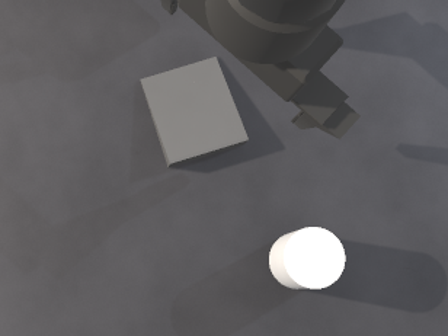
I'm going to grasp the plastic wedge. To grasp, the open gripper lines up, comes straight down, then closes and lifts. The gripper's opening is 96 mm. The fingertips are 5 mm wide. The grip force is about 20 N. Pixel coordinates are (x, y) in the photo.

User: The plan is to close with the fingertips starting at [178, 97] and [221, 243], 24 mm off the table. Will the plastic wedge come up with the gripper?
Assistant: No
